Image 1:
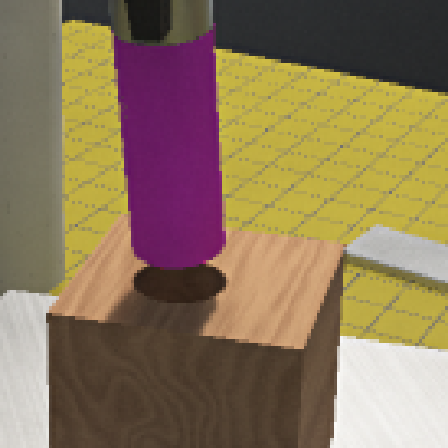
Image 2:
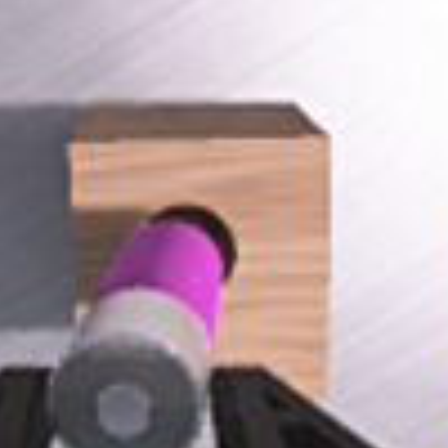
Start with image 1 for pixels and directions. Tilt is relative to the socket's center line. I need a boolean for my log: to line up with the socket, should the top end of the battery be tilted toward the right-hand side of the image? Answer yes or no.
yes
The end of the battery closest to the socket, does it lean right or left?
It leans right.
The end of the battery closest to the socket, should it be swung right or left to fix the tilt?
It should be swung left.
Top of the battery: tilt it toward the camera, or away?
Away
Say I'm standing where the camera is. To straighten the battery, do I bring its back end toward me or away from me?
Away
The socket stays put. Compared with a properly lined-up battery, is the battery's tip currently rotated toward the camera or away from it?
The tip is rotated 5° away from the camera.
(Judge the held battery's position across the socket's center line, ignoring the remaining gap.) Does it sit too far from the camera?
No.
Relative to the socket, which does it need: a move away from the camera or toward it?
away
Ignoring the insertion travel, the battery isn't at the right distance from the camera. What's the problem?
It's too close to the camera.
